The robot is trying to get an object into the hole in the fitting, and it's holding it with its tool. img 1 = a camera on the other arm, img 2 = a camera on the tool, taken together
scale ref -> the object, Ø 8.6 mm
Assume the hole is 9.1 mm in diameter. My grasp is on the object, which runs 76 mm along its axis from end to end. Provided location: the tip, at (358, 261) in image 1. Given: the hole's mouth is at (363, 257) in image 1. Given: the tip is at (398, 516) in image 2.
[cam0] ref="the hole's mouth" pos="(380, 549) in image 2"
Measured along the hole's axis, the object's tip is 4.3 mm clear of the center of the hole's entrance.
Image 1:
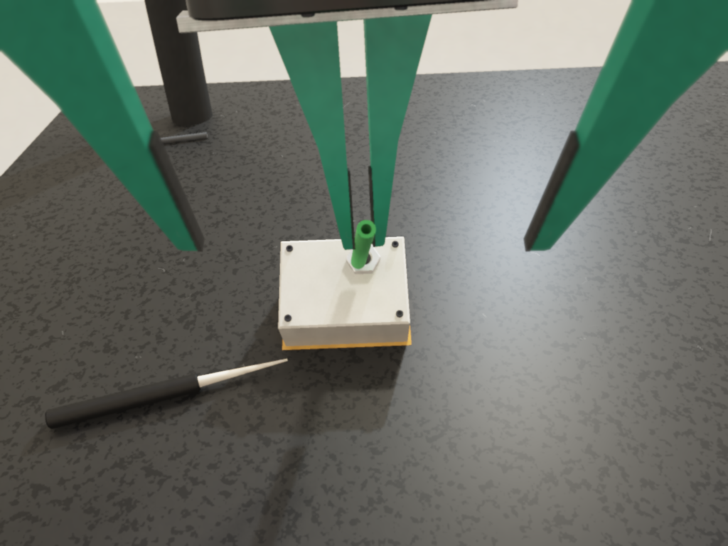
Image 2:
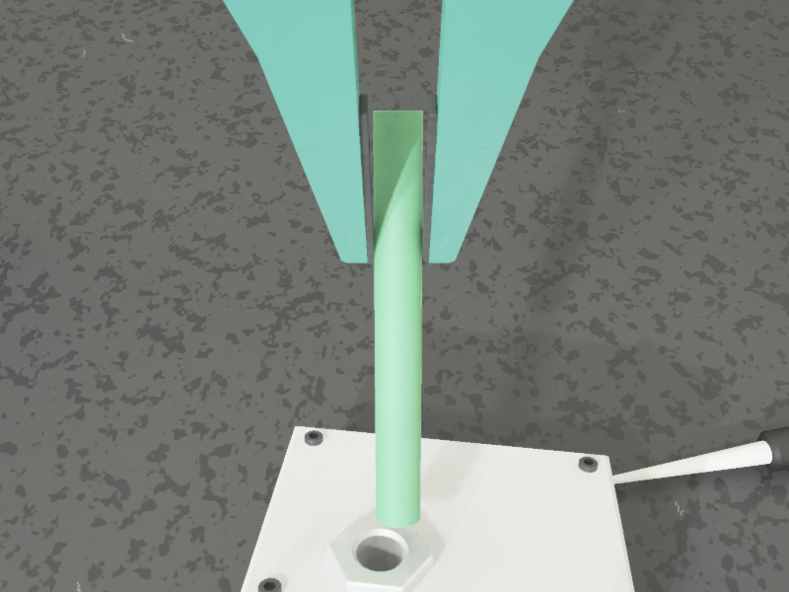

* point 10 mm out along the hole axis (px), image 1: (362, 249)
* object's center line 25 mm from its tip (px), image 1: (360, 252)
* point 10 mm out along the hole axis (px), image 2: (381, 510)
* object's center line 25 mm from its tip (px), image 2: (398, 393)
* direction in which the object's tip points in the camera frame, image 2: [0.00, 0.98, 0.22]
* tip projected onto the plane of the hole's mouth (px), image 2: (397, 533)
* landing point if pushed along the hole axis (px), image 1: (358, 264)
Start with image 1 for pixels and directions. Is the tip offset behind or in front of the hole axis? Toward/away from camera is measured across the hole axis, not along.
in front
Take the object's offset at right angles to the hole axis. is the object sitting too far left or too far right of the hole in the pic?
too far left
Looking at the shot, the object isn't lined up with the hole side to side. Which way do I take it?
Right
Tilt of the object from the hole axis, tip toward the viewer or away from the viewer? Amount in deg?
away, 16°
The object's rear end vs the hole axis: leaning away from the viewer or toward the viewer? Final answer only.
toward
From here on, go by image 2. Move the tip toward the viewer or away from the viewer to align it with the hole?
toward
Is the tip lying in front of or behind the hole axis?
behind
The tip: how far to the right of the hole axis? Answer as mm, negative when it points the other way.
3.1
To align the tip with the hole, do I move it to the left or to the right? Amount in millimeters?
left, 3.1 mm
